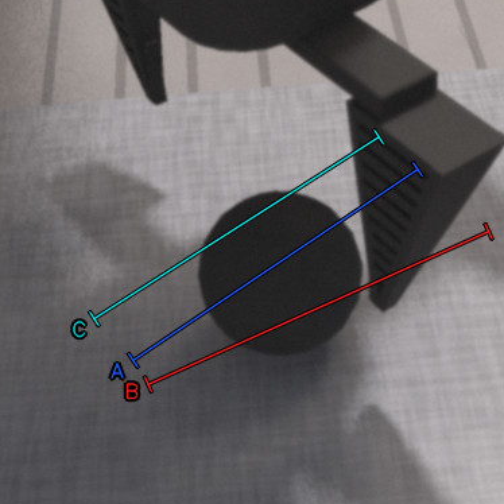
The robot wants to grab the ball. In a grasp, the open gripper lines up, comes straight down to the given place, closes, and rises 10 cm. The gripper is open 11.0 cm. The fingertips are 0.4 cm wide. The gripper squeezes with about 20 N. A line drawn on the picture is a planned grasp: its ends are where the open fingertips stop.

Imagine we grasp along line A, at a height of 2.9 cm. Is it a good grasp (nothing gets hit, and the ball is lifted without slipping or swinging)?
Yes
